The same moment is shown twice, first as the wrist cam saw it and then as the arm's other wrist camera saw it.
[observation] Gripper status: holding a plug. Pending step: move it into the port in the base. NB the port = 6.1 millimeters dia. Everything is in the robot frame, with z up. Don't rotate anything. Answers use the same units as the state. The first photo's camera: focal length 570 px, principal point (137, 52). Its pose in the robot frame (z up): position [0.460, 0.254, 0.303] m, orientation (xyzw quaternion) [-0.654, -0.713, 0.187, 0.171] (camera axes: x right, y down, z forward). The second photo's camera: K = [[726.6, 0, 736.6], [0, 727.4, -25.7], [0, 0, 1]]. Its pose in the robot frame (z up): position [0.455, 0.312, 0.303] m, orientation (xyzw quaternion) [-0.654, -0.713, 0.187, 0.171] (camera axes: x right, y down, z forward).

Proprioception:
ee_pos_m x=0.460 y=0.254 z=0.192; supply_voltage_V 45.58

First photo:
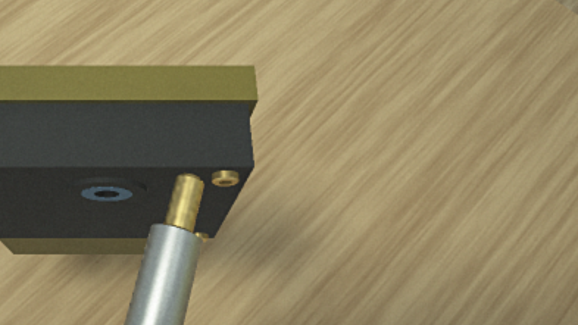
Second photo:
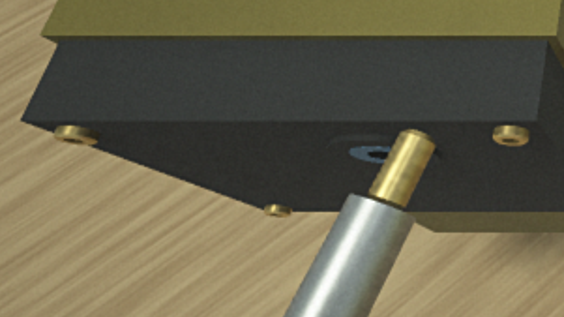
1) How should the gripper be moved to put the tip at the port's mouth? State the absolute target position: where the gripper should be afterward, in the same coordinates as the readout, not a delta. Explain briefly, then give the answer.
Now at x=0.460 y=0.254 z=0.192
Move by x=-0.002 y=-0.018 z=-0.026
x: 0.460 - 0.002 = 0.458
y: 0.254 - 0.018 = 0.236
z: 0.192 - 0.026 = 0.166
So: x=0.458 y=0.236 z=0.166

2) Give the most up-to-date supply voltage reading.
45.58 V
